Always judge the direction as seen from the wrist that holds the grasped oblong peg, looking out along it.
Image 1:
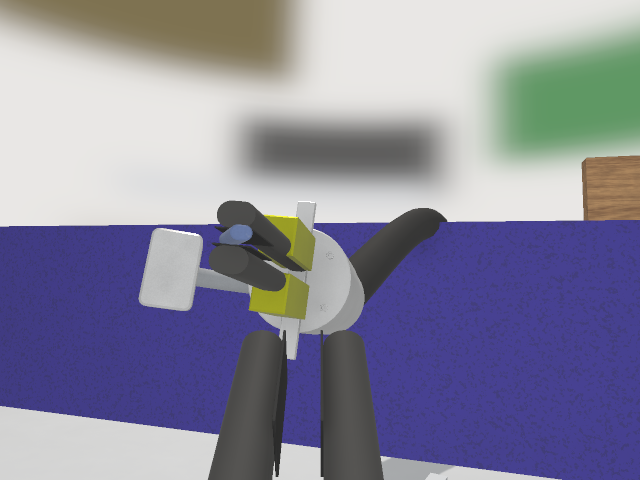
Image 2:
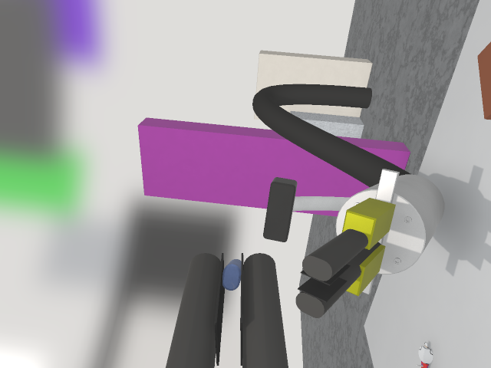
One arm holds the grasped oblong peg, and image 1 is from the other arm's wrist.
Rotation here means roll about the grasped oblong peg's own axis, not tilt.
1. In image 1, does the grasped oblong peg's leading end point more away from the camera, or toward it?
toward

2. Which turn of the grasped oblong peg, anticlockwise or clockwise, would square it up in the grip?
anticlockwise
